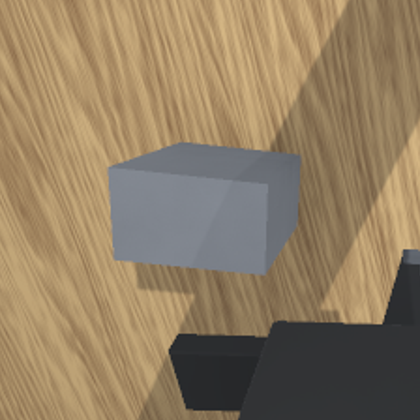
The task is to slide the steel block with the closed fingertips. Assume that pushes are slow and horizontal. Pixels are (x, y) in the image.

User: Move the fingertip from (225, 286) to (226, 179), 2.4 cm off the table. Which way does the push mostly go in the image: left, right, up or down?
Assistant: up

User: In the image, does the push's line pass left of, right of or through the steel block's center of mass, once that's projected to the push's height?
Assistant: Through it

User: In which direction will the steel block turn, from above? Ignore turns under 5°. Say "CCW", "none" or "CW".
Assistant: none
